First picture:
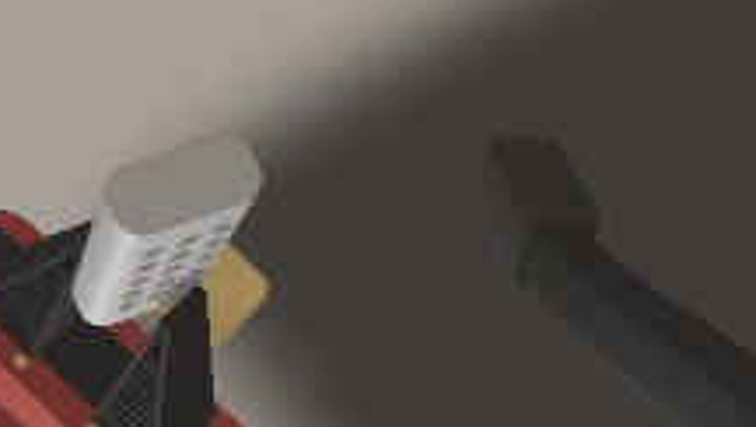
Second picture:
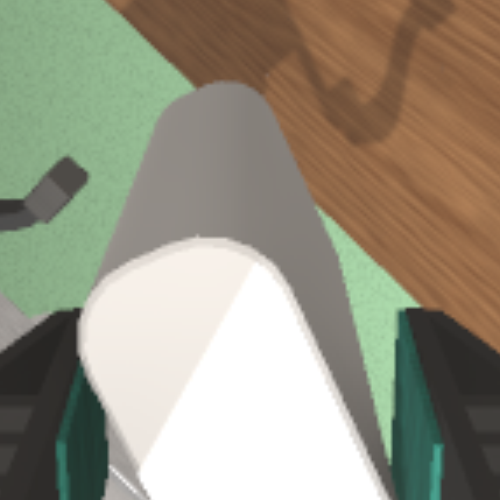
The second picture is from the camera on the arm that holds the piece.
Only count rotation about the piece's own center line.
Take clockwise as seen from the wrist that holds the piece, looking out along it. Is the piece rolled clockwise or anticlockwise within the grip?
anticlockwise

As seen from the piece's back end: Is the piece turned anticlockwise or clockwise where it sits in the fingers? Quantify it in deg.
24° anticlockwise
